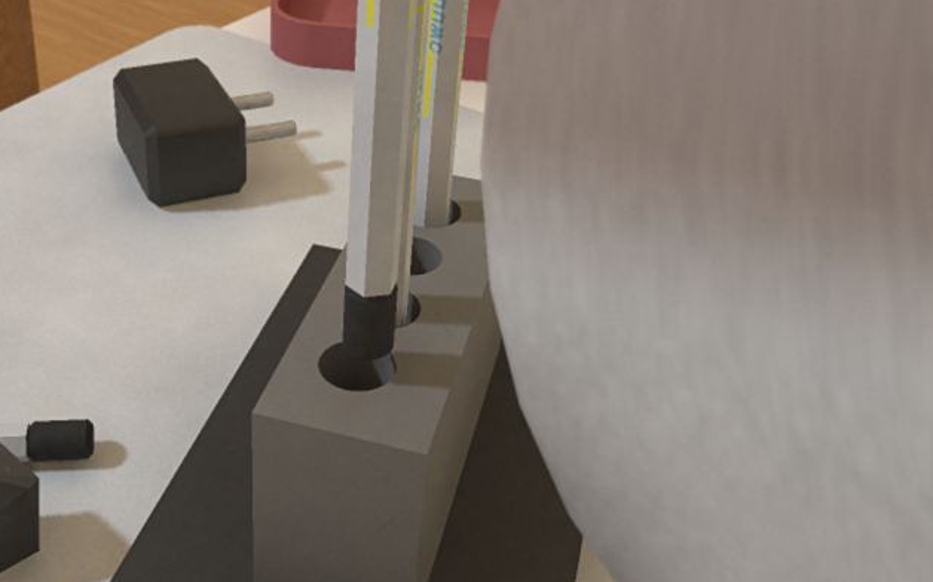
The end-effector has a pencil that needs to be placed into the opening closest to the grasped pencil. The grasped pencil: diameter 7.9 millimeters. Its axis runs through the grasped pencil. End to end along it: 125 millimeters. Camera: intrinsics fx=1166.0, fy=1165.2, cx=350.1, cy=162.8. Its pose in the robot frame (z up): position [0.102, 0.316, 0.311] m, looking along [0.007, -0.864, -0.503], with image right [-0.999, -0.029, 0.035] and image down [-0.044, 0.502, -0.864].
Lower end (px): (367, 348)
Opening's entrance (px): (357, 365)
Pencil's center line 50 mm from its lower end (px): (384, 49)
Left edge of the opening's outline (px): (318, 363)
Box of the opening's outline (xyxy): [318, 340, 396, 391]
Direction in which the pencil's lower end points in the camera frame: [-0.04, 0.86, 0.51]
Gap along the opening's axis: 3.4 mm
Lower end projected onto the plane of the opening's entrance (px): (366, 365)
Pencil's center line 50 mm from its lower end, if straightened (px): (383, 48)
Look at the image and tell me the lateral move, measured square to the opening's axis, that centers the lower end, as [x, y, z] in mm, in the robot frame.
[1.5, 0.1, 0.0]
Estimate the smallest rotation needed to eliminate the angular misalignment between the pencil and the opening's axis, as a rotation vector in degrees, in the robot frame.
[0, 0, 0]
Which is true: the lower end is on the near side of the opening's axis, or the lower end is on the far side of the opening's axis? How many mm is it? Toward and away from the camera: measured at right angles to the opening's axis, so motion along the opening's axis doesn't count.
Far side, 0.1 mm
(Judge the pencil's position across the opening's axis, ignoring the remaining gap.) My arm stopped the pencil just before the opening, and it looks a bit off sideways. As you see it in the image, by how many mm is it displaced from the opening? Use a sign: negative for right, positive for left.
-1.5 mm
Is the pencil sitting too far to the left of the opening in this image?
No
